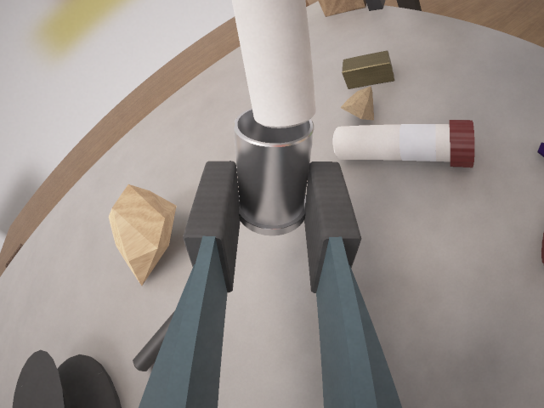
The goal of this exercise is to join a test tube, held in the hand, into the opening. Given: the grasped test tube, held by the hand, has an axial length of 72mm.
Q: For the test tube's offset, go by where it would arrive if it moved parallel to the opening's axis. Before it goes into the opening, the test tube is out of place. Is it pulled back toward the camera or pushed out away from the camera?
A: Pushed out

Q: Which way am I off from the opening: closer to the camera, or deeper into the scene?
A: Deeper into the scene.

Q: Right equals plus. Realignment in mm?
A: -3.2 mm

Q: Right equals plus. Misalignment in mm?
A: 3.2 mm

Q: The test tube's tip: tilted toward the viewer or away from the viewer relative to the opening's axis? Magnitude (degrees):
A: toward, 5 deg

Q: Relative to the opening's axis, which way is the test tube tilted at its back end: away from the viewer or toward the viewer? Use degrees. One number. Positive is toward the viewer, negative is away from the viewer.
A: -5

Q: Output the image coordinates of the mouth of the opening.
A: (273, 122)

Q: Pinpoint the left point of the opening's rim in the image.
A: (237, 121)

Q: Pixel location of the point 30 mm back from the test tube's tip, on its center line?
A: (271, 14)

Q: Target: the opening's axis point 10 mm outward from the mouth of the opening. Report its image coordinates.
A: (274, 92)

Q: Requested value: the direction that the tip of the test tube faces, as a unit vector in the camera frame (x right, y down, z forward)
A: [0.14, 0.74, 0.66]

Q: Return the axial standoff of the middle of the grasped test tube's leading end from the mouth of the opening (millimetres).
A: 1.6 mm

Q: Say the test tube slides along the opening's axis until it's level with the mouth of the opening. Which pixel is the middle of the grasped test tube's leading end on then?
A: (284, 120)
